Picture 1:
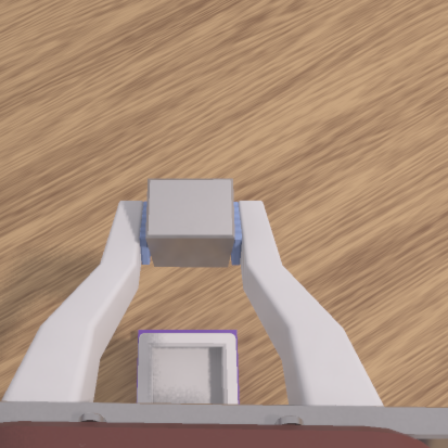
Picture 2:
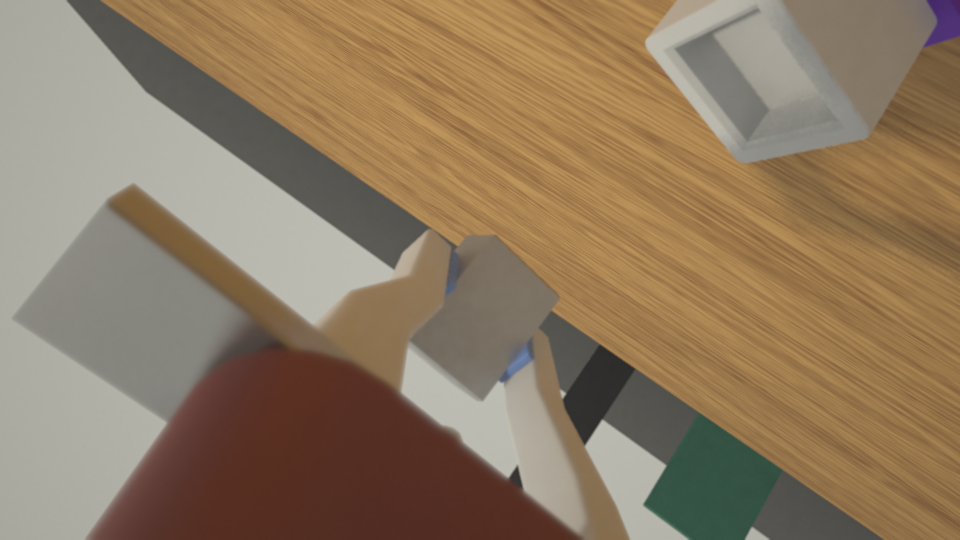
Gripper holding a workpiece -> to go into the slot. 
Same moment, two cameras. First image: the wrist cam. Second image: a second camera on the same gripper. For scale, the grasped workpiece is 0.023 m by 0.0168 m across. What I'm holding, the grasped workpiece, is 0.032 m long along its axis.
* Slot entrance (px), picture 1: [187, 375]
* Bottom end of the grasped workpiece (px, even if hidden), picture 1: [191, 242]
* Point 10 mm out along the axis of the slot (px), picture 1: [187, 376]
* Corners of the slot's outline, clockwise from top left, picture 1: [151, 346], [222, 346], [224, 406], [150, 406]
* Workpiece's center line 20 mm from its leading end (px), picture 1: [190, 221]
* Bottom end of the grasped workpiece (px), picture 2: [514, 263]
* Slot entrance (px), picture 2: [748, 87]
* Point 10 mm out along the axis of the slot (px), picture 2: [725, 121]
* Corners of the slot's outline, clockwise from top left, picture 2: [670, 52], [754, 12], [834, 124], [744, 146]
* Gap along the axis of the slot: 48.6 mm
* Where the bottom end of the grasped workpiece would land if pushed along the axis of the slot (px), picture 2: [619, 125]
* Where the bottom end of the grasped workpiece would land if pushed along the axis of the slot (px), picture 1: [190, 269]
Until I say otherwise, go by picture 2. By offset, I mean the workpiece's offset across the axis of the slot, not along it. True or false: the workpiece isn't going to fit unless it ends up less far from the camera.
True
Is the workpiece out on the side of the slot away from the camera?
Yes
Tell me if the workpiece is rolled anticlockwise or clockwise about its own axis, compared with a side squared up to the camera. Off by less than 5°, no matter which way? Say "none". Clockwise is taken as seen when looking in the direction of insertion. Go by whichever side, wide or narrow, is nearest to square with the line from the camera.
Clockwise
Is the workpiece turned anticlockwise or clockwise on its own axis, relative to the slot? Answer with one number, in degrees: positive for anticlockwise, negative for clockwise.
0
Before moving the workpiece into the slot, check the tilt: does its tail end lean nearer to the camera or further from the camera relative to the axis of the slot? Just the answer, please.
Further
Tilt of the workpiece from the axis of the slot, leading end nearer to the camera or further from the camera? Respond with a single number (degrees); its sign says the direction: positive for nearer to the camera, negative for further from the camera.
3
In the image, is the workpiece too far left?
Yes
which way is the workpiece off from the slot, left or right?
left
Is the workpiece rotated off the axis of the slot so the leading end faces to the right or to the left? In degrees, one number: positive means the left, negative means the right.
-1
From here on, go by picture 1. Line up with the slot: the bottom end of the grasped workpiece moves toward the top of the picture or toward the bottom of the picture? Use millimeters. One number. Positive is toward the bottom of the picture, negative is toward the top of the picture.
41.3
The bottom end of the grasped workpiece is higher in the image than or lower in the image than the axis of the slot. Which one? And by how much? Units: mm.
Higher, 41.3 mm
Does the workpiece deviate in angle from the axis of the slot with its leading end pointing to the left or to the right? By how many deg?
0°
